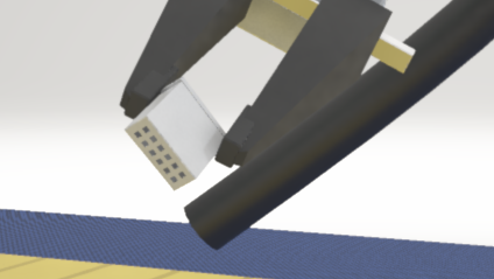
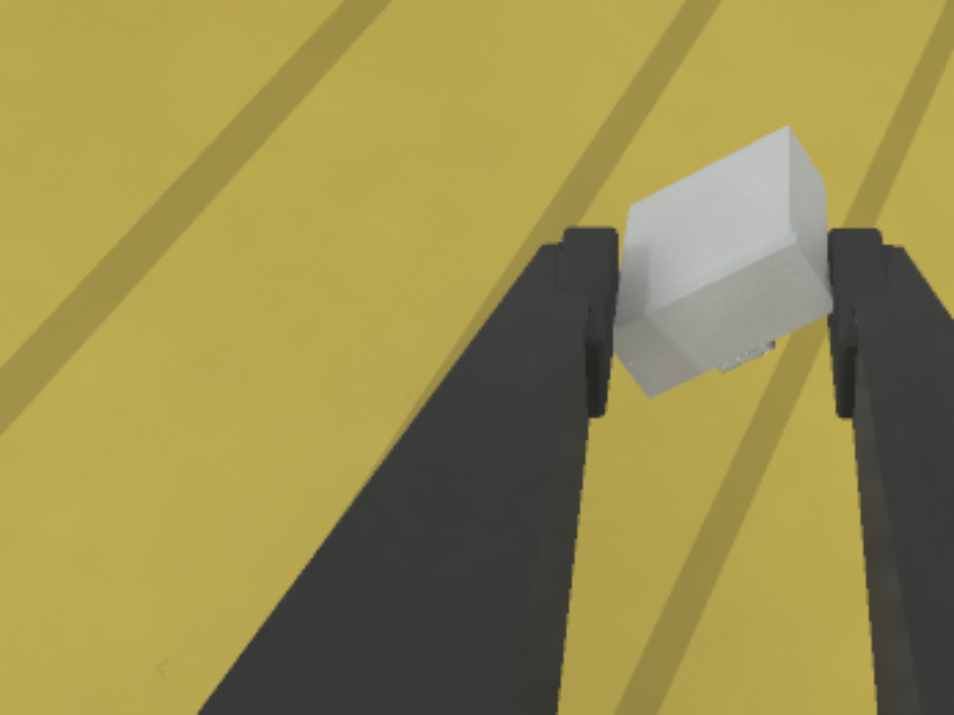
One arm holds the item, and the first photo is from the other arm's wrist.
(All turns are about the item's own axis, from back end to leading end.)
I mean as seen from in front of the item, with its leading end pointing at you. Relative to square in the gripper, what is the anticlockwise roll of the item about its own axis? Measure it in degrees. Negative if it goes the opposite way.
-30.9
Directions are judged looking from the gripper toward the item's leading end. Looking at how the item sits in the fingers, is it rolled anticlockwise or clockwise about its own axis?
Anticlockwise
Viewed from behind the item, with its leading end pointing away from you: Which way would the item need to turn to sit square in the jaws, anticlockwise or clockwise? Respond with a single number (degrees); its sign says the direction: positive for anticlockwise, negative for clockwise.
-30.9
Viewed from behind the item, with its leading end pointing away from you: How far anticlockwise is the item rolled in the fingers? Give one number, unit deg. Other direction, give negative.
30.9
